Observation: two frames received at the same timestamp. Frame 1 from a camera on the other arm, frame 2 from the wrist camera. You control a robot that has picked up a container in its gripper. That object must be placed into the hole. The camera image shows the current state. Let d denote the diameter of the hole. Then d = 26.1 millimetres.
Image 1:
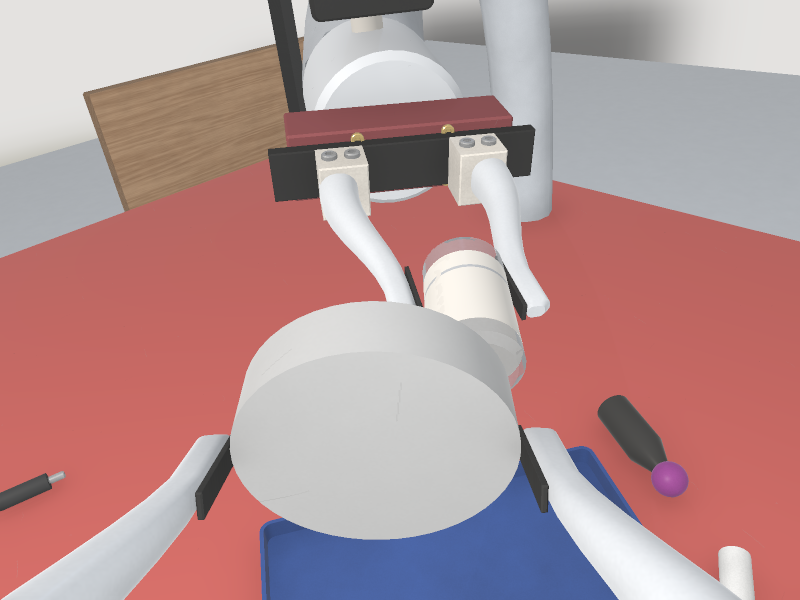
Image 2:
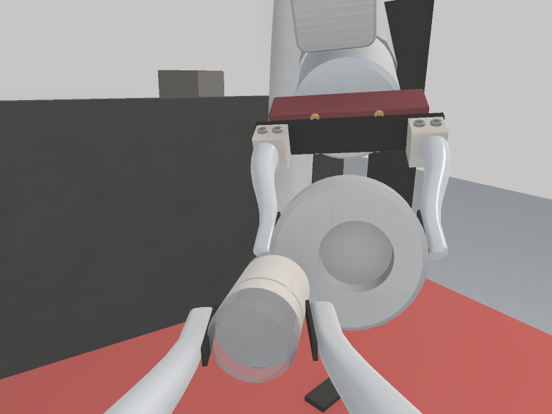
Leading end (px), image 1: [478, 373]
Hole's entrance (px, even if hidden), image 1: [363, 394]
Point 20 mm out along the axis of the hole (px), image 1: [366, 333]
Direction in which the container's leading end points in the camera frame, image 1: [0.01, 0.61, -0.79]
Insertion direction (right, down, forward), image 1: [0.01, 0.61, -0.79]
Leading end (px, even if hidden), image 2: [277, 281]
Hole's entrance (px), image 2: [355, 257]
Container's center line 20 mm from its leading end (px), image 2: [266, 306]
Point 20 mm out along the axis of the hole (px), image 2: [356, 277]
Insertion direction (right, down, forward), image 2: [0.16, -0.19, 0.97]
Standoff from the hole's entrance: 11.0 mm
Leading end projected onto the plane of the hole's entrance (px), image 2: [282, 270]
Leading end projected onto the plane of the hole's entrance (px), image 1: [484, 409]
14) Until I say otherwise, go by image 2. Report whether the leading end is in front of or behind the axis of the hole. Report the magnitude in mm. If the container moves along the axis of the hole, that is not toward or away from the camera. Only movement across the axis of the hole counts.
10.9 mm behind
